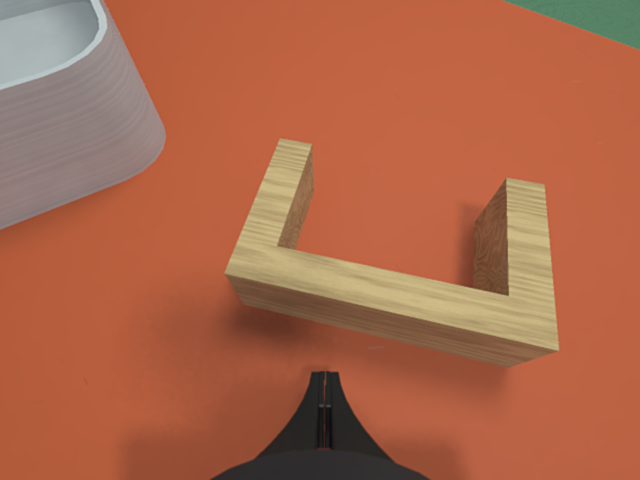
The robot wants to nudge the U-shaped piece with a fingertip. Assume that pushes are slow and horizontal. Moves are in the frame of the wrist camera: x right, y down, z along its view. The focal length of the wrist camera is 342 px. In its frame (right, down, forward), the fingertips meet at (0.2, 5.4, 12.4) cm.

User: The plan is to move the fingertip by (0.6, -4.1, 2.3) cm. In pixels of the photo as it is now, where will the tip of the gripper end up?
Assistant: (338, 271)

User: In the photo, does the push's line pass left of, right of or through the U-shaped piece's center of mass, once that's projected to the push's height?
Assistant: Left of it

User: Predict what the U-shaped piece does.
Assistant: It slides, and turns clockwise by about 20° (seen from above).
